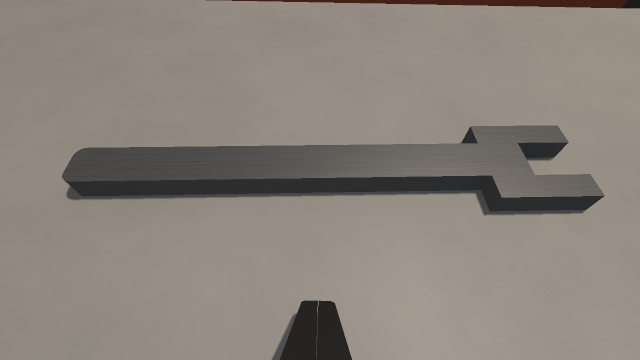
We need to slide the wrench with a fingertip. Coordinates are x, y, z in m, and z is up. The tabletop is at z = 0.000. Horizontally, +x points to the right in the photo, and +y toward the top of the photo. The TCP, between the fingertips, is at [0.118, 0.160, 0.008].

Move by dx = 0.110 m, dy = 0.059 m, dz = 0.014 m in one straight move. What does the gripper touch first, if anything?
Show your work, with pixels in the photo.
Path of the gripper's tip: [318, 305] to [555, 167]
Height above the table: 0.008 m to 0.022 m
Nothing is in the way.
Answer: Nothing
